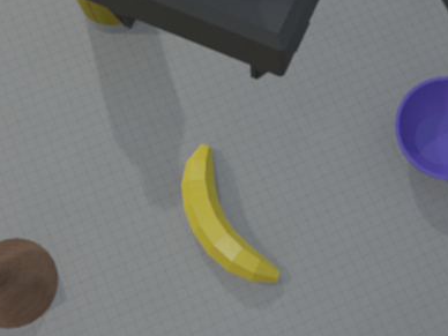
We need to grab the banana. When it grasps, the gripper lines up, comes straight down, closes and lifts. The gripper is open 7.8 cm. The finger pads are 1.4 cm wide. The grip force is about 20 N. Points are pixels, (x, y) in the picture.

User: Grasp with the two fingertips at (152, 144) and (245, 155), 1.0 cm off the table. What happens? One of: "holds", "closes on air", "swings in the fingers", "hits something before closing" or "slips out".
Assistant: slips out
